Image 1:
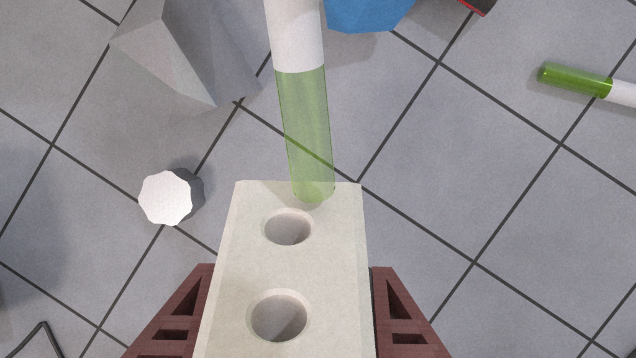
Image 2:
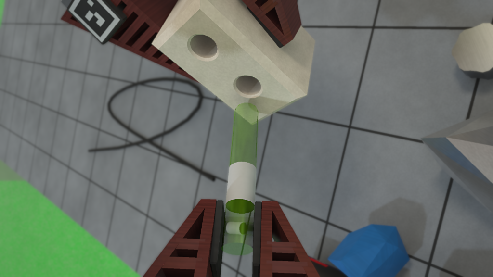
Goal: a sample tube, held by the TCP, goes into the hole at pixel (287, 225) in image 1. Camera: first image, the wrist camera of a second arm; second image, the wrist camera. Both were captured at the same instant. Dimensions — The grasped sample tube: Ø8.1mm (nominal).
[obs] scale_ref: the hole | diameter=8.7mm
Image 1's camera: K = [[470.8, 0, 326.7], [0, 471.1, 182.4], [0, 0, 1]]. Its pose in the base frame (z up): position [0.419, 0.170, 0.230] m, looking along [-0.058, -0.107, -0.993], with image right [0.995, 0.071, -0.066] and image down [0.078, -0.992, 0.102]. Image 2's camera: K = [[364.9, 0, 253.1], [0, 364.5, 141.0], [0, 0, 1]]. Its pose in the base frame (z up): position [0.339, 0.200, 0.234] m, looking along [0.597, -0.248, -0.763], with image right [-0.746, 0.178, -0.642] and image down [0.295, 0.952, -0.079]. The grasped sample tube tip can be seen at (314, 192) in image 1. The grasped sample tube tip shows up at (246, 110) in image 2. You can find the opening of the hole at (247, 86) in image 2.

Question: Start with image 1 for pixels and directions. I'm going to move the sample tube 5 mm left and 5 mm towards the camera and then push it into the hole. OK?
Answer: Not yet. Swing the sample tube's tail end 6° right and 7° towards the camera, pivoting on its tip. Then make that move, and push it straight in.
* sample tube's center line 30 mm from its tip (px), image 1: (294, 31)
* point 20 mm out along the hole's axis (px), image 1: (284, 134)
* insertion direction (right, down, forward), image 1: [-0.02, 0.78, 0.62]
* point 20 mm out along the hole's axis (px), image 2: (234, 131)
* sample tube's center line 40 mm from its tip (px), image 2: (239, 215)
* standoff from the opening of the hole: 4 mm
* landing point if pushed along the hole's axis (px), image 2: (249, 102)
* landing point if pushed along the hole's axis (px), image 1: (314, 207)

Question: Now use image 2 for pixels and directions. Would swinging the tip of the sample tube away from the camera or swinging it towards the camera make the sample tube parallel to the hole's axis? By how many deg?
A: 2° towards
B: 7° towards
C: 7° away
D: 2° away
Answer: A

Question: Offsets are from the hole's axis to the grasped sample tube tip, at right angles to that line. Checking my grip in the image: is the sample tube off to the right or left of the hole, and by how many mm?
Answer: Right, 2 mm

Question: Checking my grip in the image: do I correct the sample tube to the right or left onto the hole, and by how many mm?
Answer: Left, 2 mm
